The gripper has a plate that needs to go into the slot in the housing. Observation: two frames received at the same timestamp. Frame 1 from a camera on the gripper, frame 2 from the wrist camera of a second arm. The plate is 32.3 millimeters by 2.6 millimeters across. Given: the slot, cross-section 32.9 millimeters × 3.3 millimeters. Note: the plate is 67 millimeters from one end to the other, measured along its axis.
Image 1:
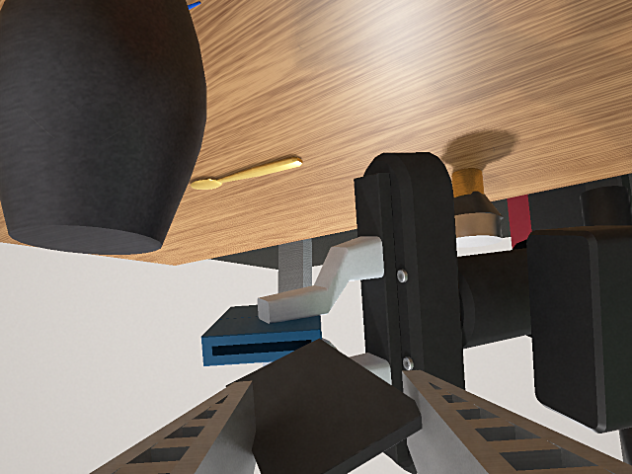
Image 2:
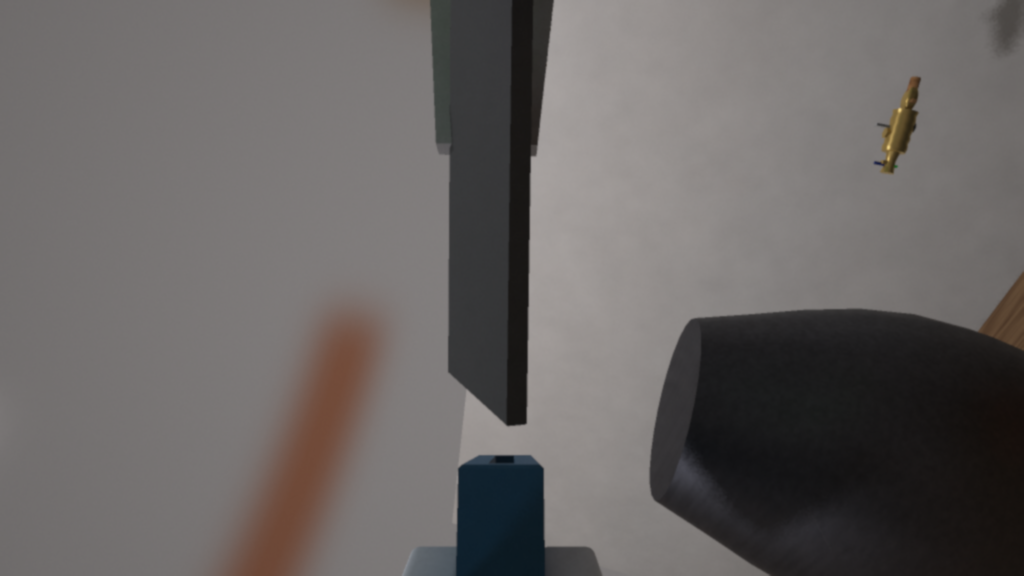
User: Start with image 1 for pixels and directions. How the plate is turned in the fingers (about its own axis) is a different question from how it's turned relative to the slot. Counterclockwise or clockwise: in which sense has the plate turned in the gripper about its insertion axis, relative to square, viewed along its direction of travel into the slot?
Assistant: Counterclockwise

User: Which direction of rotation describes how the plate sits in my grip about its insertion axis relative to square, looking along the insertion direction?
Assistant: Counterclockwise

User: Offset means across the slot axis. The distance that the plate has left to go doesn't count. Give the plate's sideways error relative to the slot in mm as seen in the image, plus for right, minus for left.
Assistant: +5.8 mm

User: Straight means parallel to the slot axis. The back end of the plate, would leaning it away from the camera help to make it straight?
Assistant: Yes

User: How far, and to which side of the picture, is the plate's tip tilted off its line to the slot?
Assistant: 16° to the left

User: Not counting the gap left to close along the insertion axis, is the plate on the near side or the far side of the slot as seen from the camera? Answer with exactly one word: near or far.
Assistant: far

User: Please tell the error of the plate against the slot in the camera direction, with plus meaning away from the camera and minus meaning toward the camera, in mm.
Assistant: +1.0 mm

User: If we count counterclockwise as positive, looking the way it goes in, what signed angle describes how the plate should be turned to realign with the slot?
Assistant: -19°

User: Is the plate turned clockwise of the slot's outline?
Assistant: No.
